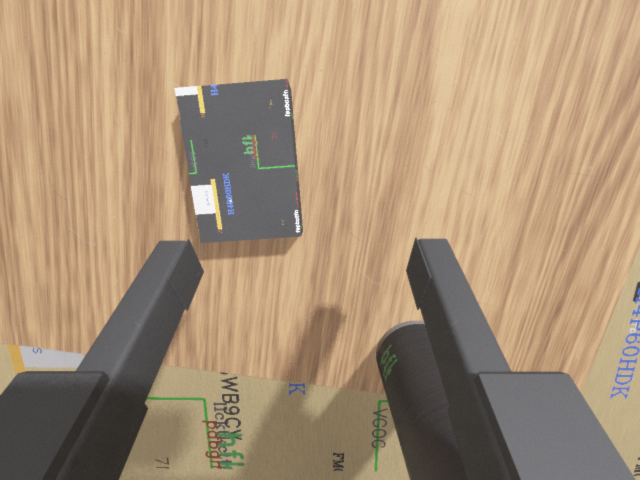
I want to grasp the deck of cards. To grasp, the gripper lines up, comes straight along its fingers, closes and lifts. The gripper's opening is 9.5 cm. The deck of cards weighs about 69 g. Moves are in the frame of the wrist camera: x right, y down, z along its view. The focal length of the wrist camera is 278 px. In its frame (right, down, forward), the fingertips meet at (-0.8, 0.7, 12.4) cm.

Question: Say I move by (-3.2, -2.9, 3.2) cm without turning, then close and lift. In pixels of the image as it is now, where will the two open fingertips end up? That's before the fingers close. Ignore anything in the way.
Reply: (166, 201) and (334, 199)

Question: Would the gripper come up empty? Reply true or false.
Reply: false
